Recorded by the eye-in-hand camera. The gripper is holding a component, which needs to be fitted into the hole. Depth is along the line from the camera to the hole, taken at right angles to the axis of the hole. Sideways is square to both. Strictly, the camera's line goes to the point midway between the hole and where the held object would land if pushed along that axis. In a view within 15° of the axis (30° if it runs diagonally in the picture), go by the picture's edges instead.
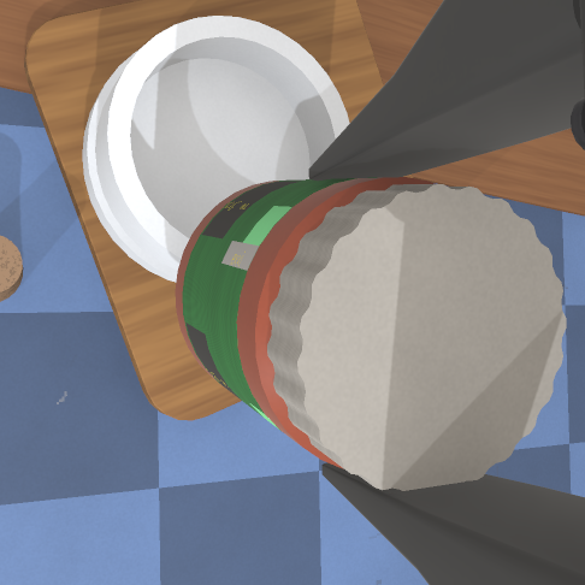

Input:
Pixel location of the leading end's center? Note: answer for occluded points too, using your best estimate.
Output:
(280, 290)
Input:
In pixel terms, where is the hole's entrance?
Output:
(239, 145)
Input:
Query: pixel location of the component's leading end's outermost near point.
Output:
(187, 327)
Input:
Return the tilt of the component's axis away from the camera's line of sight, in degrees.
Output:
23.0°
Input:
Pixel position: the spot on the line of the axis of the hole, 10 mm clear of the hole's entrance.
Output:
(253, 135)
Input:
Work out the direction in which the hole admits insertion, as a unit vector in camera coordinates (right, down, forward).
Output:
[-0.40, 0.04, 0.92]
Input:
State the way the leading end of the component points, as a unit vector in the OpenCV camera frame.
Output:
[-0.39, -0.13, 0.91]
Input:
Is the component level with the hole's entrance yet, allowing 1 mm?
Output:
No
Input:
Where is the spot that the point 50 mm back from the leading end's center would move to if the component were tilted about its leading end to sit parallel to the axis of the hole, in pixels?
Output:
(390, 277)
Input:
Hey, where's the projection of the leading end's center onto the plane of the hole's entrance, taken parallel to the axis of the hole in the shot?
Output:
(260, 292)
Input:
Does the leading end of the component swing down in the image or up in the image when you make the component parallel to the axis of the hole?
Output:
Down
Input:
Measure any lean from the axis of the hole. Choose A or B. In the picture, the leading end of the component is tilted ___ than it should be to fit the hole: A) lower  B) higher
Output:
B
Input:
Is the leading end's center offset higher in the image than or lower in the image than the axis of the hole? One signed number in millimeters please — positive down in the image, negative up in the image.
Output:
35.8
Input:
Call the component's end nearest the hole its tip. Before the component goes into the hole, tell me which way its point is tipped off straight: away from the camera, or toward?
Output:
Away
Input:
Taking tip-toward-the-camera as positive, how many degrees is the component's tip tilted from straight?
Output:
-3.9 degrees
